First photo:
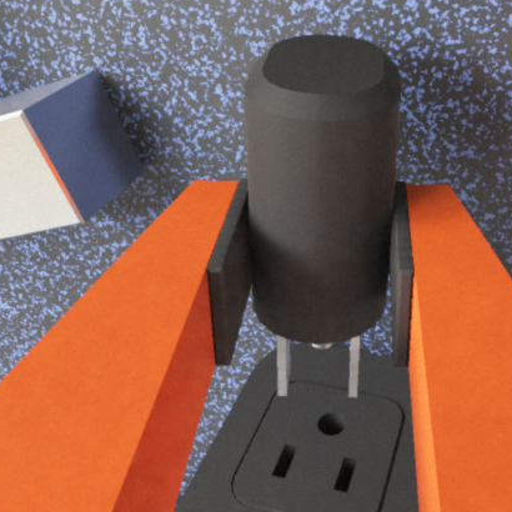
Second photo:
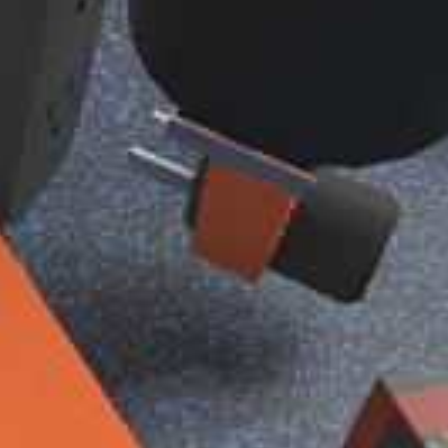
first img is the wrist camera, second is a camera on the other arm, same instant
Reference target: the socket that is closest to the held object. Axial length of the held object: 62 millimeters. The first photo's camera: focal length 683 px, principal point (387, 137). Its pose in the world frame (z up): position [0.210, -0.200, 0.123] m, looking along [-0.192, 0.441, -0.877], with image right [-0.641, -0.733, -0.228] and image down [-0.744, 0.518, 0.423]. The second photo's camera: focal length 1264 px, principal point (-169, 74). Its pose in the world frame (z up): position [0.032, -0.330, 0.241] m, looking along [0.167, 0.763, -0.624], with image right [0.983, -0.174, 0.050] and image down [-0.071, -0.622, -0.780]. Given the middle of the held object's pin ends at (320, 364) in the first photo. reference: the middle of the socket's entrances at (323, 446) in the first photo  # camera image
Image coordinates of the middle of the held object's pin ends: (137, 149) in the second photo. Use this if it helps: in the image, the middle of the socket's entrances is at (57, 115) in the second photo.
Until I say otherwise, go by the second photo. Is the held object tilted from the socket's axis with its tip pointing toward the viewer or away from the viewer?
away
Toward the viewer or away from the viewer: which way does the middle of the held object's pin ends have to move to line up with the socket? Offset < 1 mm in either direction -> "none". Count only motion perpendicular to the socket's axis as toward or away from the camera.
none
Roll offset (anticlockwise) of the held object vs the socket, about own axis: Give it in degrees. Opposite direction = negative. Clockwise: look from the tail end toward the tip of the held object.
14.5
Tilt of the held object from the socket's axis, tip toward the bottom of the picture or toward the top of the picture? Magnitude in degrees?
1.3° up
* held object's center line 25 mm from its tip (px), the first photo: (322, 257)
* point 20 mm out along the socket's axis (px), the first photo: (320, 373)
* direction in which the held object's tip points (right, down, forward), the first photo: [-0.05, 0.89, 0.45]
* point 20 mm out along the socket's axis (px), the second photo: (128, 145)
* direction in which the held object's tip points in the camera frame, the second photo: [-0.82, -0.38, 0.42]
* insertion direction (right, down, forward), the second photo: [-0.84, -0.37, 0.39]
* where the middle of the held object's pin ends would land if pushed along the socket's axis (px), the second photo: (57, 115)
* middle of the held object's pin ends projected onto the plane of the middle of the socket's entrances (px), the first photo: (323, 446)
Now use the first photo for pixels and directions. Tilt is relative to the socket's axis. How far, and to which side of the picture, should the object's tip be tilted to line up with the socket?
2.0° to the right
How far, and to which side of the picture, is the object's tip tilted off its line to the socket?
2.0° to the left
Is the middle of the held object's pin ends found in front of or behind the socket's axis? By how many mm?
0.1 mm behind
